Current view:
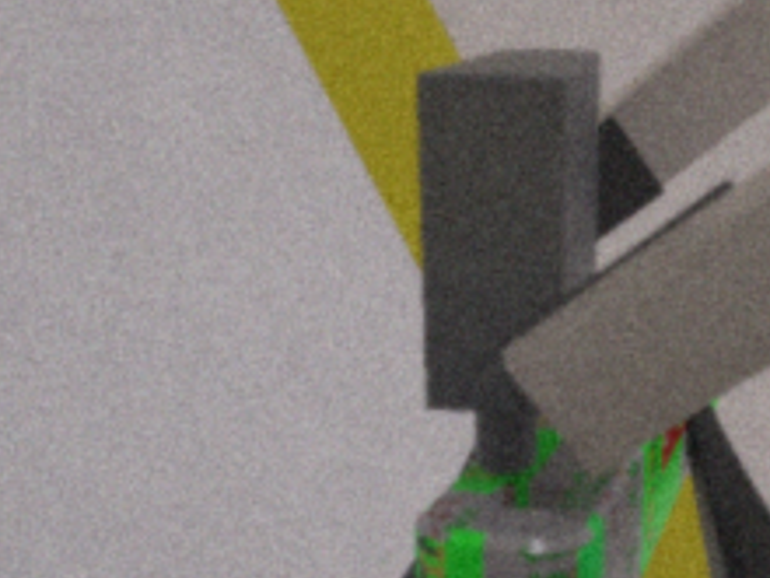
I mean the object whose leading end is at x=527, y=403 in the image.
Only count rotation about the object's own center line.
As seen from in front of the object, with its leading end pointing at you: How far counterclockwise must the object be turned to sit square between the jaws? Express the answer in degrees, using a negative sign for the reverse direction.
-14.0
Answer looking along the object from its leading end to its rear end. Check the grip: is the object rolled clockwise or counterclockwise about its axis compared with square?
counterclockwise
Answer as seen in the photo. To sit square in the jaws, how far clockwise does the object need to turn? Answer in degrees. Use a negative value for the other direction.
-14.0
